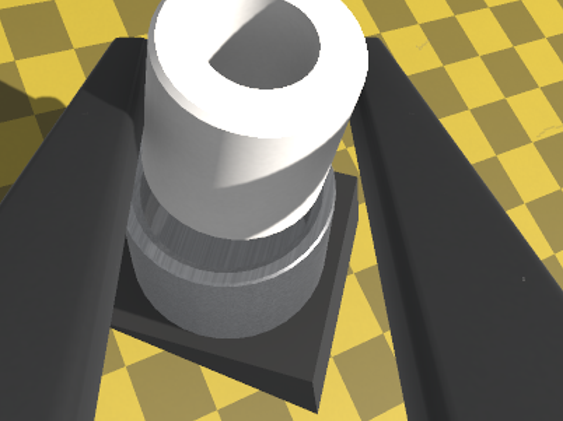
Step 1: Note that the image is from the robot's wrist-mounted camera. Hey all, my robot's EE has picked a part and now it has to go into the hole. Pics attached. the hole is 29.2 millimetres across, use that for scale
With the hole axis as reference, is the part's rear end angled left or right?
Right
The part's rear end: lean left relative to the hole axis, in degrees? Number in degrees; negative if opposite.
-6.9
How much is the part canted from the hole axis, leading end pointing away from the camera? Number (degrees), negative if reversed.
1.0
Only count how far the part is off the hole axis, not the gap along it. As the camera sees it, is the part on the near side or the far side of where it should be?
the near side
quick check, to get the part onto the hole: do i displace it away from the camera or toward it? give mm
away from the camera, 2 mm
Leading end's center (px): (234, 154)
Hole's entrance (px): (227, 182)
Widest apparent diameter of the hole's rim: 175 px
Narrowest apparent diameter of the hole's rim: 153 px
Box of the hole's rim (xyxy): [139, 111, 314, 263]
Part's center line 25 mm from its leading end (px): (256, 55)
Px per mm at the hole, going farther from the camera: 5.3
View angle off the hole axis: 30.1°
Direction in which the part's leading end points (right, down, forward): [-0.11, 0.61, 0.78]
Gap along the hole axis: 12 mm
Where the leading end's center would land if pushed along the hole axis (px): (234, 191)
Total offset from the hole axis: 2 mm
